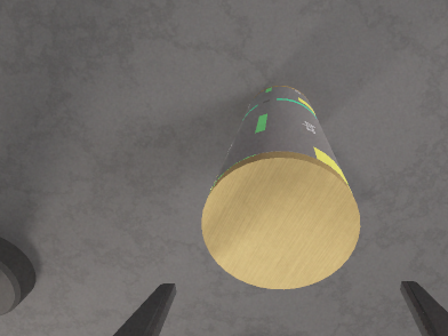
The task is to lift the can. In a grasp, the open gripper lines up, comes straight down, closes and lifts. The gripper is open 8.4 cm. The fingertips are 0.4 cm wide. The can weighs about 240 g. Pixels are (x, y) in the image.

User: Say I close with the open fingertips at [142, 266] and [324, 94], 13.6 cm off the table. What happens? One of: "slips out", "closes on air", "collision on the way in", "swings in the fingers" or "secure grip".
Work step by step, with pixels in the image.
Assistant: Way in: clear.
Between the pads: nothing. They close 0.2 cm short of it.
Answer: closes on air
